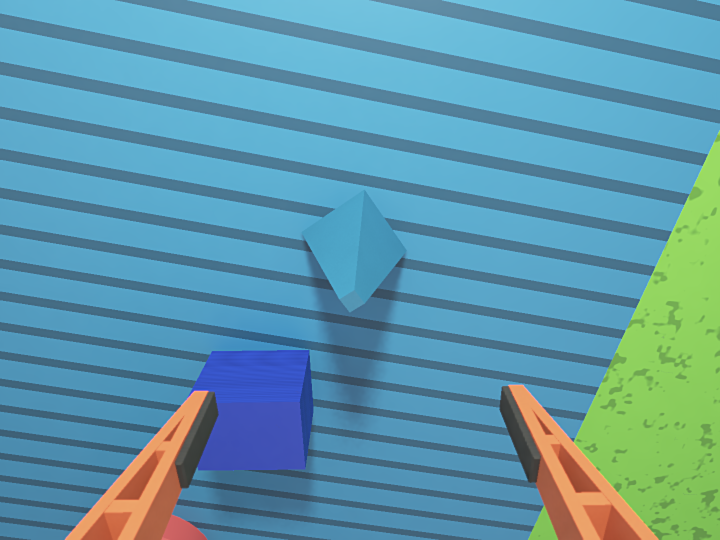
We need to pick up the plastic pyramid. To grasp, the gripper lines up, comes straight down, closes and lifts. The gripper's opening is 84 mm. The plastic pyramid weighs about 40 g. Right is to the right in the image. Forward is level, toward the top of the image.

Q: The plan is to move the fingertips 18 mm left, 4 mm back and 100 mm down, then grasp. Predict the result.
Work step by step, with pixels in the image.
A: Open fingertips: (239, 278) and (408, 275)
Their height above the table: 20 mm
Way in: clear.
The fingers overlap it by 42 mm from their tips.
They meet a corner or a slope.
That's too steep for friction to hold.
Answer: It slips out as the fingers close.

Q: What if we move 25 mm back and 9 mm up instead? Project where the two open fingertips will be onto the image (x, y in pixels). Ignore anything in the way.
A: (218, 489) and (498, 485)

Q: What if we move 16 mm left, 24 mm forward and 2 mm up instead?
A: (145, 337) and (451, 330)

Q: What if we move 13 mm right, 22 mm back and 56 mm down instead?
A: (290, 358) and (489, 355)

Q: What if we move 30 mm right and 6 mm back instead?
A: (317, 419) and (595, 414)

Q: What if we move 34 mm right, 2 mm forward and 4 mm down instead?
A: (331, 389) and (610, 384)

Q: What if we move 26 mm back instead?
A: (226, 468) and (490, 463)

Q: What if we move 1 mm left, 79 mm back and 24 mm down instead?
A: (254, 518) and (459, 515)
